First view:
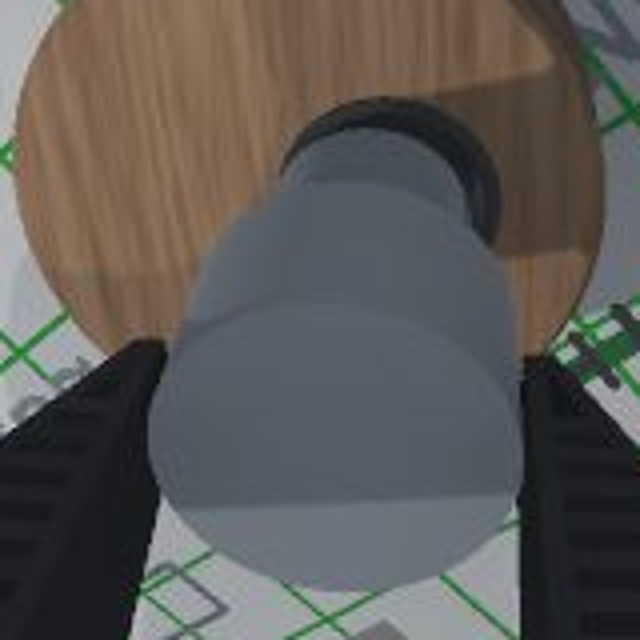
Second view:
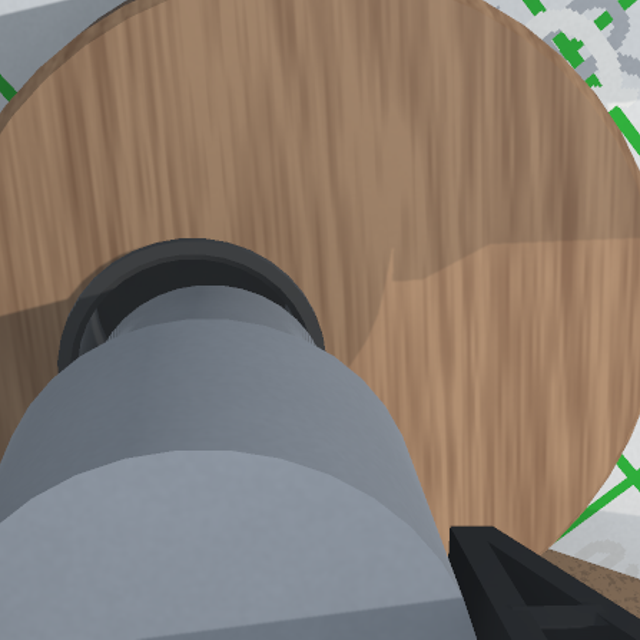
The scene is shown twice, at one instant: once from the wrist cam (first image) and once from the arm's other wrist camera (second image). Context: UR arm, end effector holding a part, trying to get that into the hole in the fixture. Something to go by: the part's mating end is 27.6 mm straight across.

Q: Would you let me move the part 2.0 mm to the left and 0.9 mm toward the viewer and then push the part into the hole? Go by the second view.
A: Yes. It's already straight, so go ahead.
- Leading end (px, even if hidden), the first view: (370, 214)
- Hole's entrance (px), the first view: (388, 205)
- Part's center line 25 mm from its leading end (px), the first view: (355, 313)
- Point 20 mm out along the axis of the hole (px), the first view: (373, 278)
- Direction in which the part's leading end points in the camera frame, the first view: [0.00, -0.54, 0.84]
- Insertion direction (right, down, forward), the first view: [0.03, -0.54, 0.84]
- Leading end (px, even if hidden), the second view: (210, 393)
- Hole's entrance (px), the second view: (192, 371)
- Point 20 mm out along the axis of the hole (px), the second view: (194, 446)
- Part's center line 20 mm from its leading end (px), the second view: (208, 474)
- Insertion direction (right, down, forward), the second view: [-0.04, -0.32, 0.95]
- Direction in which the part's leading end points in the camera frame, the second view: [-0.01, -0.32, 0.95]
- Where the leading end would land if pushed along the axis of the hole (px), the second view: (209, 378)
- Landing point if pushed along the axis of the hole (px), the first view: (374, 199)
